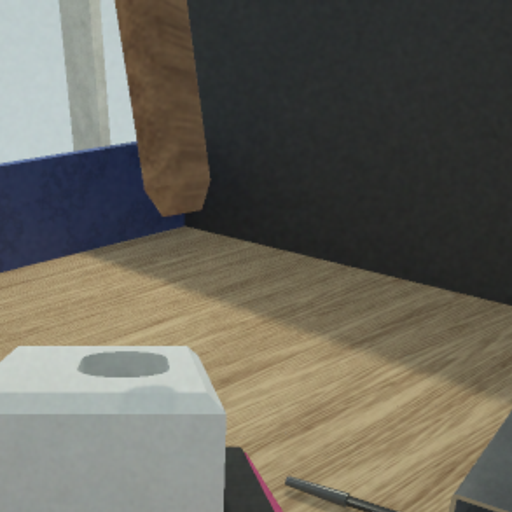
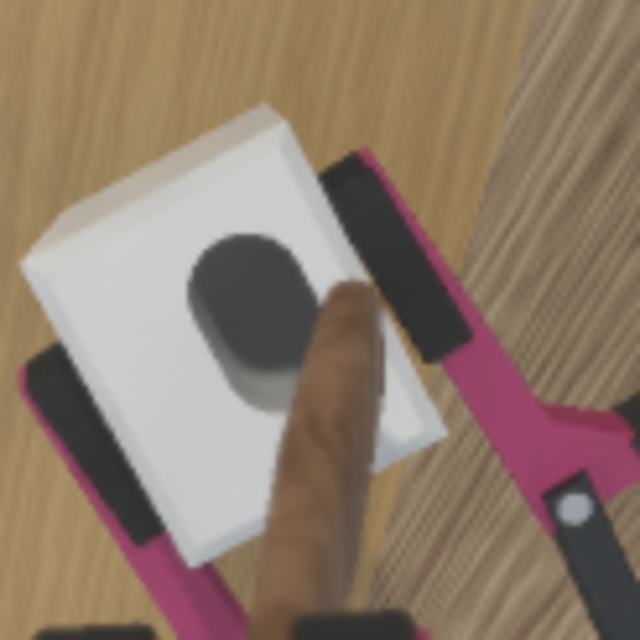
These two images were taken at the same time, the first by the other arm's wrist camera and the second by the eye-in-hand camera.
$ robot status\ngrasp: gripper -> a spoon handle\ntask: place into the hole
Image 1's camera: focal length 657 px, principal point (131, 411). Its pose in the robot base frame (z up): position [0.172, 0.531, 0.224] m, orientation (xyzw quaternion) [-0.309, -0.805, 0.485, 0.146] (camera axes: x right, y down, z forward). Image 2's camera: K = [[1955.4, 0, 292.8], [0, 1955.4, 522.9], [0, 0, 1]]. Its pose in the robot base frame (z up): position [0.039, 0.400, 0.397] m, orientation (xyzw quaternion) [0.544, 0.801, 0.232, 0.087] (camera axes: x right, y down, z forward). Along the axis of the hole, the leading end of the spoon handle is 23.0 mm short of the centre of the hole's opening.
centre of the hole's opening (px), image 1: (124, 363)
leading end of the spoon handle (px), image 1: (182, 213)
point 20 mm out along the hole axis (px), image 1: (123, 234)
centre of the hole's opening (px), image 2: (264, 324)
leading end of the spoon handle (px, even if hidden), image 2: (355, 338)
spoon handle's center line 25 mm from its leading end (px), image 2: (341, 402)
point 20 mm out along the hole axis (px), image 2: (270, 349)
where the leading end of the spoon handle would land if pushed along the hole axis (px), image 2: (340, 311)
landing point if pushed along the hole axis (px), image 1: (180, 366)
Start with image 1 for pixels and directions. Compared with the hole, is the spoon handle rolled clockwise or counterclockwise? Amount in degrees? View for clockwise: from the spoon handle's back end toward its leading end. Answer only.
26 deg clockwise
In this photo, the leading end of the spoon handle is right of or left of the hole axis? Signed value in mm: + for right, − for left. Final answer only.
9.0
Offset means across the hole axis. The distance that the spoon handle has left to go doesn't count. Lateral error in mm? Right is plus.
9.0 mm
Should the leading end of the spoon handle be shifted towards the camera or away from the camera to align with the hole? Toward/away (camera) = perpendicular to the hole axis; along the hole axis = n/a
away
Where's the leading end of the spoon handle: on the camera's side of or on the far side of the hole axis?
camera's side
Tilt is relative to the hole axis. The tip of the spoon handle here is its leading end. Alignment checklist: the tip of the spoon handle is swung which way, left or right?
right
